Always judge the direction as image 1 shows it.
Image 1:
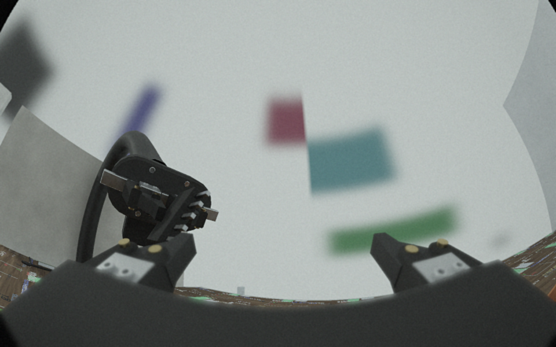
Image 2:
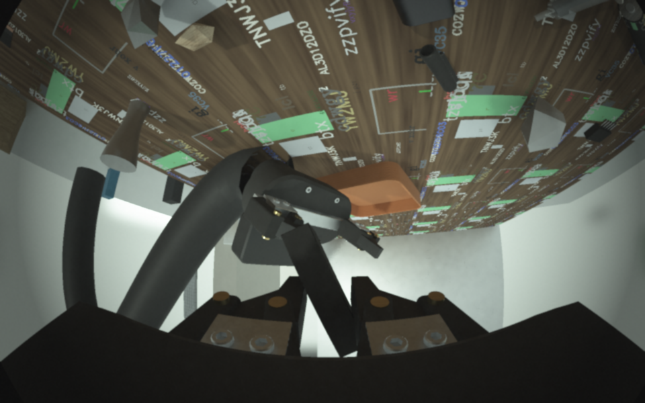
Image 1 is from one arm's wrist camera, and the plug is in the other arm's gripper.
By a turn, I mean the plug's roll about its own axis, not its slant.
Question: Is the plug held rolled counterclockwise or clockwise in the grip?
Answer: Clockwise
